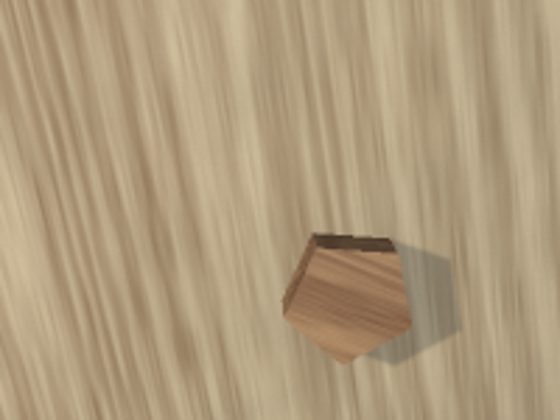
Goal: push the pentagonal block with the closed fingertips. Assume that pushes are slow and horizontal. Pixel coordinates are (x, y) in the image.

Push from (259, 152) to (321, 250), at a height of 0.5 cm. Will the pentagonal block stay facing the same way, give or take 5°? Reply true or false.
true
